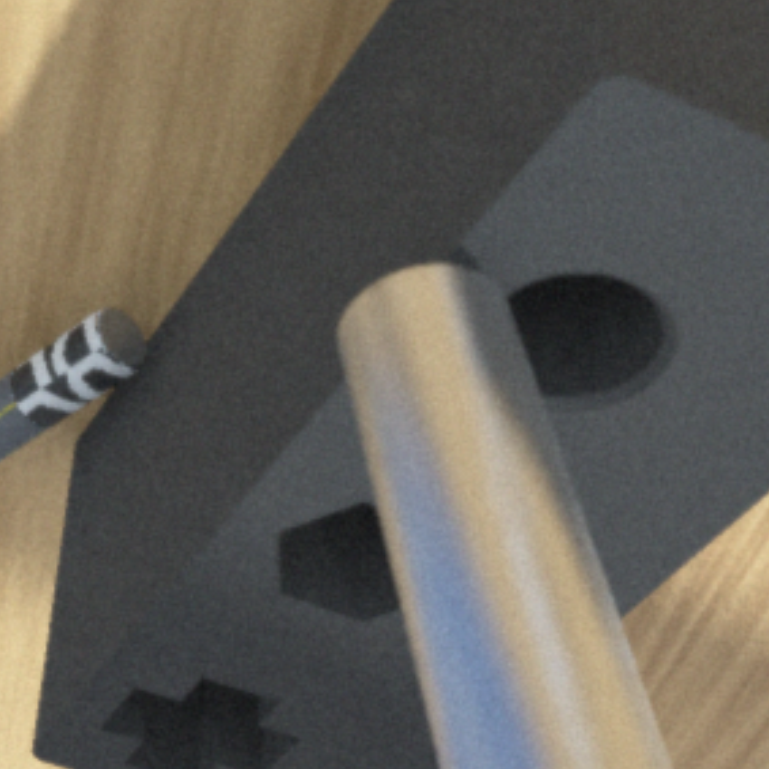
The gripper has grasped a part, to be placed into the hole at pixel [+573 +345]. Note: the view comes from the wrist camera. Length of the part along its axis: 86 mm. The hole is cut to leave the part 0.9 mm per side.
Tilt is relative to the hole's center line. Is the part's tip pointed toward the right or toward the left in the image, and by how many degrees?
Toward the left, 10°
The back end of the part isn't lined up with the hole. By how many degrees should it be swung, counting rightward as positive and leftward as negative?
-10°
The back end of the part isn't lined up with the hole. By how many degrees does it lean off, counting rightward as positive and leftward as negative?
+10°
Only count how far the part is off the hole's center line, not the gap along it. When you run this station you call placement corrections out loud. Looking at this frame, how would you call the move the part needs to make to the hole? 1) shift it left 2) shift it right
2
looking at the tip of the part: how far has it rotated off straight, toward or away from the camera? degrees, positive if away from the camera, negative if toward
-2°
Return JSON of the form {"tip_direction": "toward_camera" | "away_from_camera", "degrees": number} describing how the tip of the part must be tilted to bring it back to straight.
{"tip_direction": "away_from_camera", "degrees": 2}
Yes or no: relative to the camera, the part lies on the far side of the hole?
No
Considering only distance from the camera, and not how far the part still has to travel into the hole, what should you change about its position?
Move it farther from the camera
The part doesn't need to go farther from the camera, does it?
Yes, it does.
